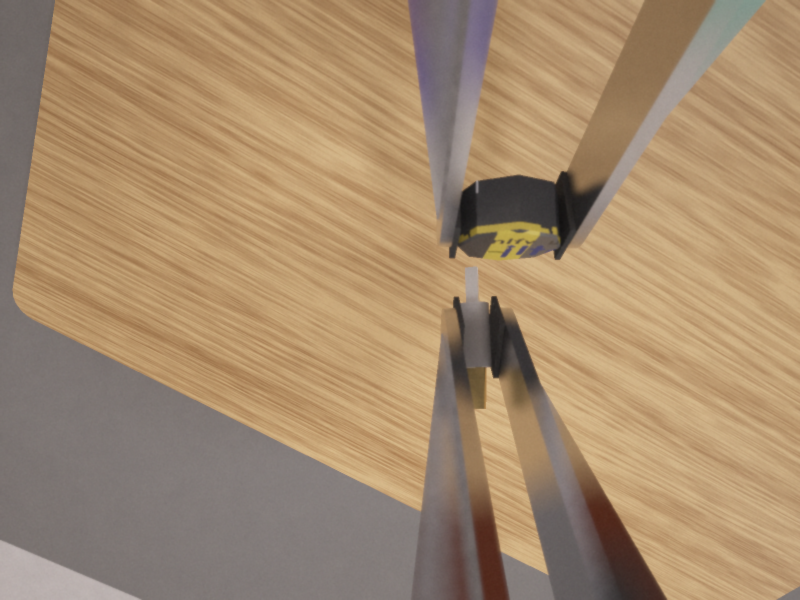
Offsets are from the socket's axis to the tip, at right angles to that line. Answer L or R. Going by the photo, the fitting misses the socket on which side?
L
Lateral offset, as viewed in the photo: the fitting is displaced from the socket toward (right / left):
Left
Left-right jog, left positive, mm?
-7.7 mm
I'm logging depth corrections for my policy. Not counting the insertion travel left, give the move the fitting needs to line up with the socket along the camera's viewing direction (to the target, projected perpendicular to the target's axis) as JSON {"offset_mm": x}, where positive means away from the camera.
{"offset_mm": -14.7}
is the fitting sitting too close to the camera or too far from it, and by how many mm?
too far from the camera, 14.7 mm
